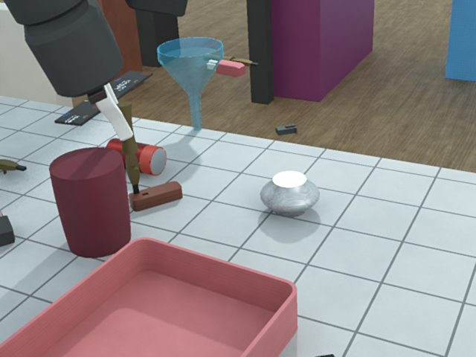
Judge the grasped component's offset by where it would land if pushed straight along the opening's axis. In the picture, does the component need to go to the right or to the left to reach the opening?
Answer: It needs to go to the right.
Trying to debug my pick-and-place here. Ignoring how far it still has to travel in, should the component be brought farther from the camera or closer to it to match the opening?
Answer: Closer
